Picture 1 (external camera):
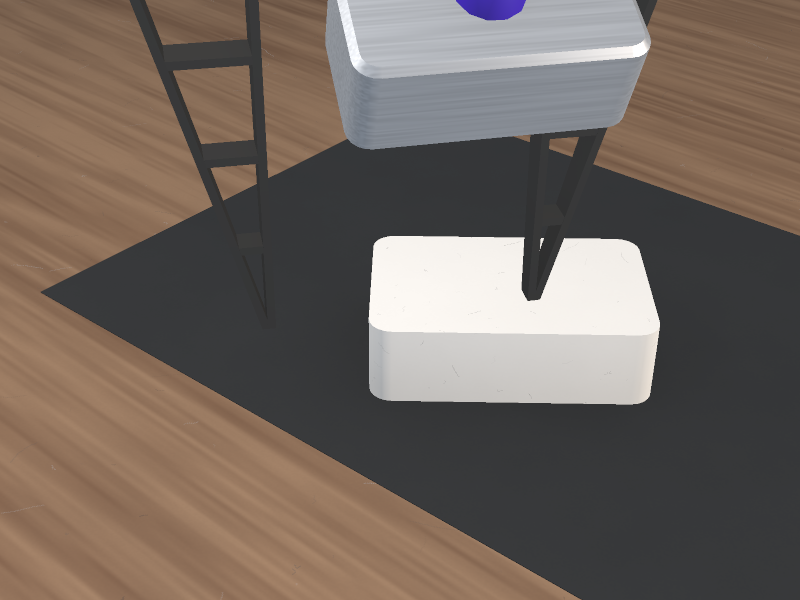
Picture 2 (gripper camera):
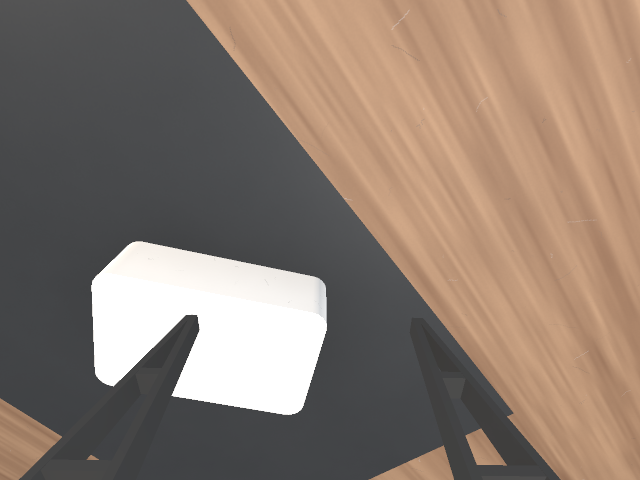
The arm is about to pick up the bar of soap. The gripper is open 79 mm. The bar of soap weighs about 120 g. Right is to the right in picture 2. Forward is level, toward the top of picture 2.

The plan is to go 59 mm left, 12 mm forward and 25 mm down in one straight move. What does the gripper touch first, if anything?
The bar of soap
